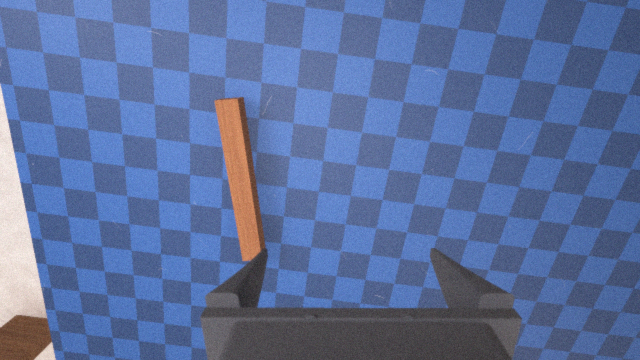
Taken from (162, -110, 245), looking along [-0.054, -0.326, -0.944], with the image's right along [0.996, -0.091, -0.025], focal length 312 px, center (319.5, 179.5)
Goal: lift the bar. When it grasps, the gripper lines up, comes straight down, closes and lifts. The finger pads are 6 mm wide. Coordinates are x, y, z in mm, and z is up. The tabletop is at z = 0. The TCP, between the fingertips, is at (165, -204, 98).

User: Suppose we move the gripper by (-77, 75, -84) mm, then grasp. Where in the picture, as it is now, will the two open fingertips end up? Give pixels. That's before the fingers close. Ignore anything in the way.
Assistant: (170, 107) and (290, 106)

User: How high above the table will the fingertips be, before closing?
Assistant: 13 mm

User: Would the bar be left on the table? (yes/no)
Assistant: no

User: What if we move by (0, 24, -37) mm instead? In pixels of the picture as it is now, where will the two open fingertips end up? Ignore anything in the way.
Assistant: (272, 188) and (413, 187)

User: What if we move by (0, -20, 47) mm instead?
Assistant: (253, 353) and (464, 355)

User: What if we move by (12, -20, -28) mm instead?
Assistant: (298, 255) and (435, 255)

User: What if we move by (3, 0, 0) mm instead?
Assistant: (272, 252) and (435, 252)

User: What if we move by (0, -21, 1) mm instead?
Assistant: (272, 286) and (429, 286)

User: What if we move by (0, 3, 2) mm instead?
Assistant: (265, 250) and (431, 250)

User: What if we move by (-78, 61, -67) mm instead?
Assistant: (162, 131) and (288, 130)

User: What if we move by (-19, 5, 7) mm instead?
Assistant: (228, 253) and (397, 253)
